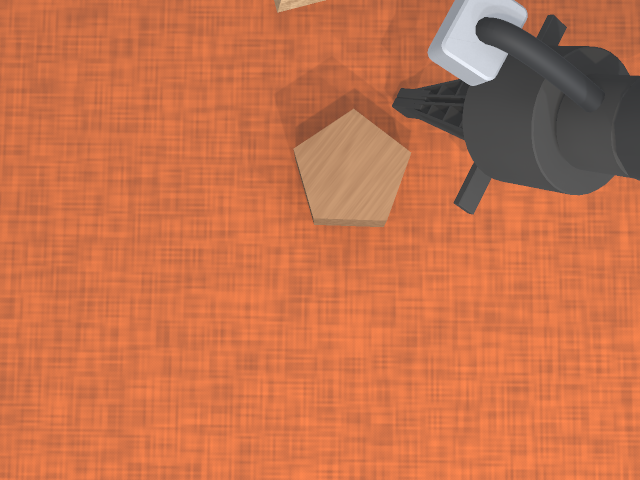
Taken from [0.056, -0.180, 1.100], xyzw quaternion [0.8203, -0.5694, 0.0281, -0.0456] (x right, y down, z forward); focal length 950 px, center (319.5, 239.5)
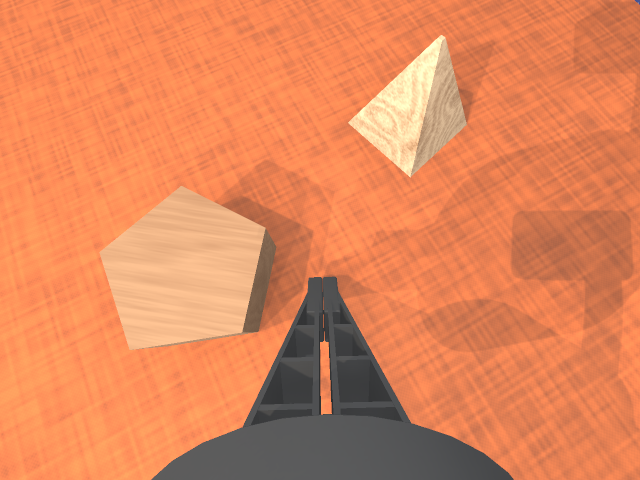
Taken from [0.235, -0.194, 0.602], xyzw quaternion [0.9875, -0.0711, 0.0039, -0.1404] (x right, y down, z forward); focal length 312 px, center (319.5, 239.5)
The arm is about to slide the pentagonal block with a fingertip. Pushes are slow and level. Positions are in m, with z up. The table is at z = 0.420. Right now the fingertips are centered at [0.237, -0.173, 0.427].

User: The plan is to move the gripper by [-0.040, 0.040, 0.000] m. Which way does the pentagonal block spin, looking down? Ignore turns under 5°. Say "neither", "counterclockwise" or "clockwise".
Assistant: counterclockwise

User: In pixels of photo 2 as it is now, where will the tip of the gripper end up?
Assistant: [245, 233]

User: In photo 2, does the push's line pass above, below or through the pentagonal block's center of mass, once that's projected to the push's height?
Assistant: Above it
